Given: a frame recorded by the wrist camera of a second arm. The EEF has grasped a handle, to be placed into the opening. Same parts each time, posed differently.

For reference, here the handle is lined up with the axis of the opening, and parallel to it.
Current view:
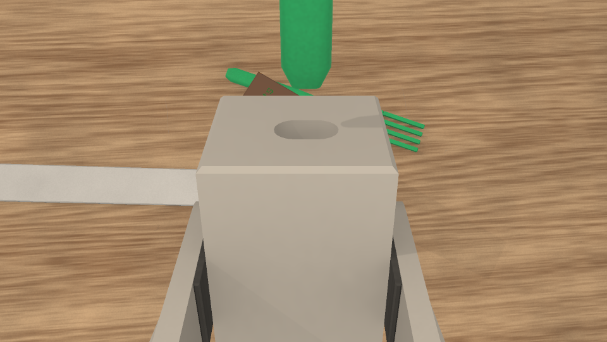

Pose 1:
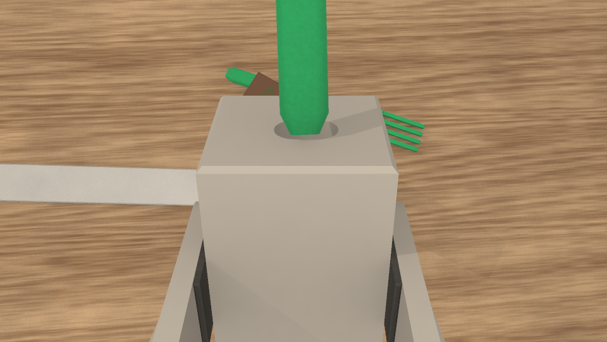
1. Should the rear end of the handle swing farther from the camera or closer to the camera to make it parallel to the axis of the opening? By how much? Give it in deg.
Closer, 22°
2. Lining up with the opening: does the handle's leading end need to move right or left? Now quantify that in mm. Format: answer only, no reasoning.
Right, 0.2 mm
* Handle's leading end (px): (305, 134)

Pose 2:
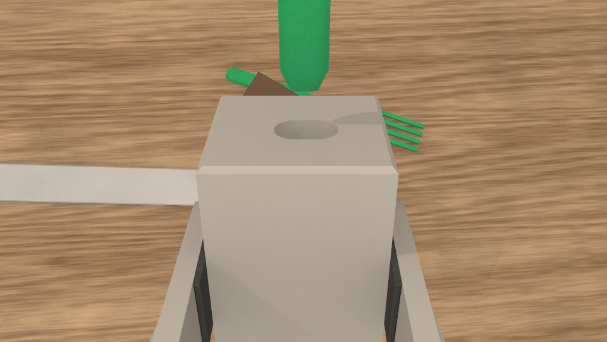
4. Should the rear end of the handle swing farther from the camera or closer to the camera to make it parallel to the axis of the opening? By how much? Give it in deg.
0°
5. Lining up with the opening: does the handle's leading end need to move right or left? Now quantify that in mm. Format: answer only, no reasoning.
Right, 0.4 mm
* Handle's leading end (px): (304, 88)

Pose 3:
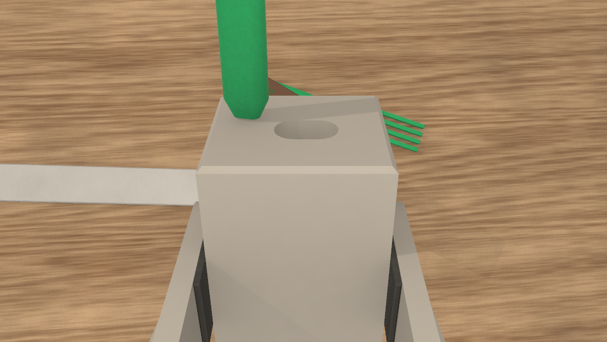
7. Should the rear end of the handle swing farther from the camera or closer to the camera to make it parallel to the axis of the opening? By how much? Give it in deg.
0°
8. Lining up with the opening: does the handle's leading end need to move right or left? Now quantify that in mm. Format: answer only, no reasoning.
Right, 11.9 mm
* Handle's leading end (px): (247, 115)

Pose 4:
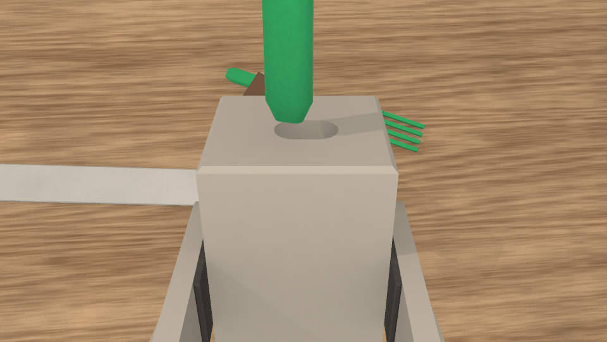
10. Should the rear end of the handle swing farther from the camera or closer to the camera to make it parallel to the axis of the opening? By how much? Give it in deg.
Closer, 4°
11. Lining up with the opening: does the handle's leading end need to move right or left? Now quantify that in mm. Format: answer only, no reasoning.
Right, 3.3 mm
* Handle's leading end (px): (289, 119)

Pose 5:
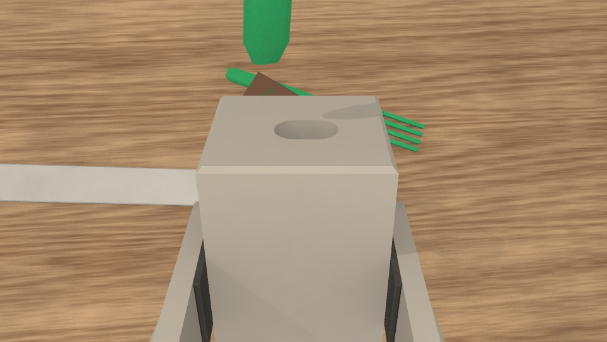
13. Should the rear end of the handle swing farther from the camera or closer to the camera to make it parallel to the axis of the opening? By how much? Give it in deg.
0°
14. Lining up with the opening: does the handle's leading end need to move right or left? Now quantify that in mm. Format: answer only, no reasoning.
Right, 7.7 mm
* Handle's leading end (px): (265, 61)
